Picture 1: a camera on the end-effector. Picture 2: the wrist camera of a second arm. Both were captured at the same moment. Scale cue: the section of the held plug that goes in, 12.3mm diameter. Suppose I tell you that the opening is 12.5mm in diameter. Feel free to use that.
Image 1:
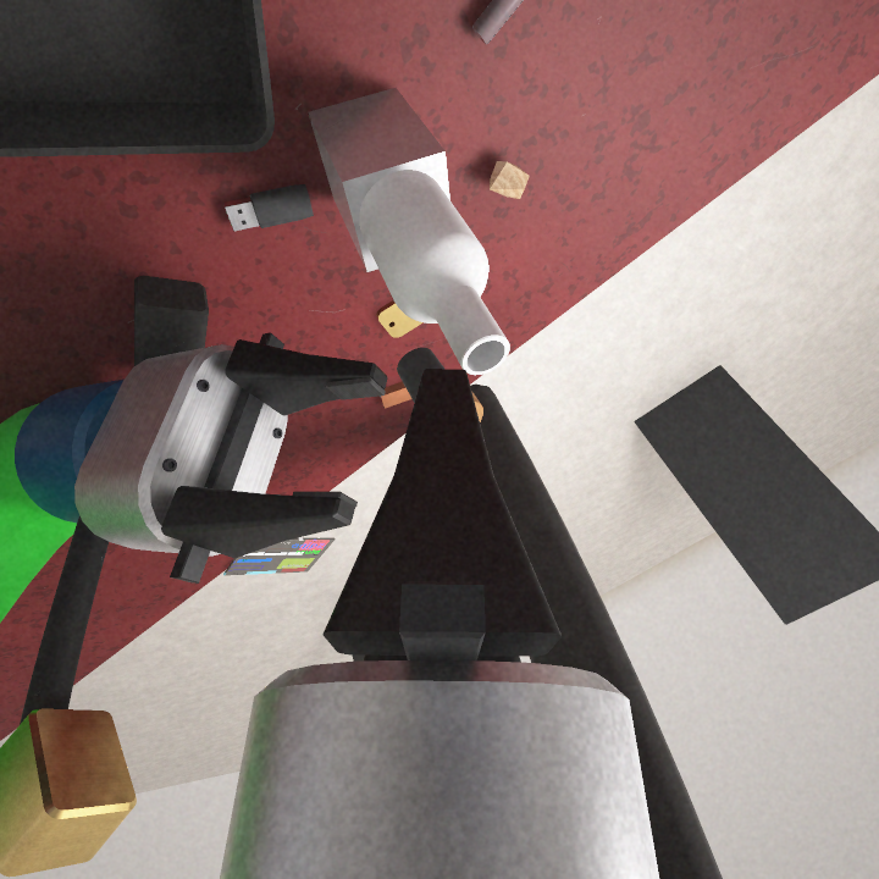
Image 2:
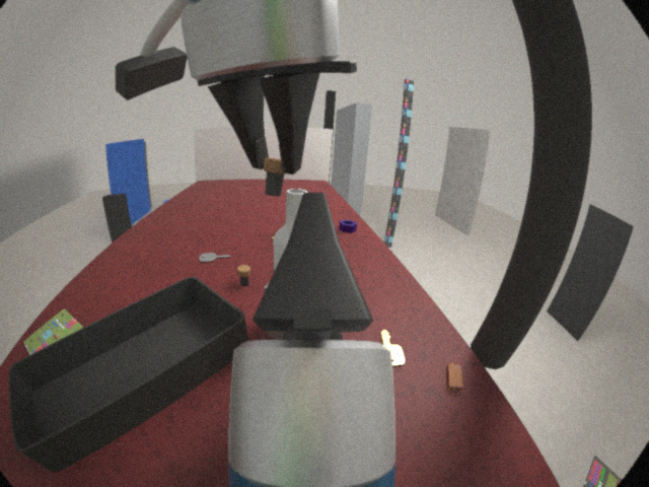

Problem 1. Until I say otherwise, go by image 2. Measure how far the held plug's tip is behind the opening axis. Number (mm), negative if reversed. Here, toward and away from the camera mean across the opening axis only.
-16

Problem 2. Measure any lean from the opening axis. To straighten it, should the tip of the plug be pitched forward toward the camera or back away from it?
The tip should be pitched back away from the camera.

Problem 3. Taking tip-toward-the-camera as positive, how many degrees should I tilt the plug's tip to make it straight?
-4.4 degrees

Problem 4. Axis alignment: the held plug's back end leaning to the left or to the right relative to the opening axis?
Right

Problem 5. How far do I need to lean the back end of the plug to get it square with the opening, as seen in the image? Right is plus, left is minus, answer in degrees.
-6.0°

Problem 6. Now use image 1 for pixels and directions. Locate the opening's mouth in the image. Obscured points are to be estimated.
[486, 356]

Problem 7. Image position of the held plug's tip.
[415, 363]

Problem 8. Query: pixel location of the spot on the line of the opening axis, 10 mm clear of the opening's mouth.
[499, 379]

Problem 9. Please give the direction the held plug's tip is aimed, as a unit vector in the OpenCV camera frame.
[-0.46, -0.74, 0.49]

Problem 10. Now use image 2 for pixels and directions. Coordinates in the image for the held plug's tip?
[272, 194]

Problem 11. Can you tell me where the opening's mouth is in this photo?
[297, 191]

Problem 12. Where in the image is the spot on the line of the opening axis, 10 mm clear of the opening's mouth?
[297, 178]

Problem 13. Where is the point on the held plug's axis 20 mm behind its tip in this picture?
[276, 165]

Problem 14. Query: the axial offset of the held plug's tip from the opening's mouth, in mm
1 mm

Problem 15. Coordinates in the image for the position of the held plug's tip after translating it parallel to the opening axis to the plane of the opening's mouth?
[272, 195]

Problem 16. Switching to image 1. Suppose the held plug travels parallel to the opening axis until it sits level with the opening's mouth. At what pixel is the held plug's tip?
[414, 360]

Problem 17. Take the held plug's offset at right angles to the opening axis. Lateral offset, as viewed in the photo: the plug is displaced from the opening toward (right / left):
Left

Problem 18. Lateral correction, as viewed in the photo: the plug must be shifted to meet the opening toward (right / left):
Right
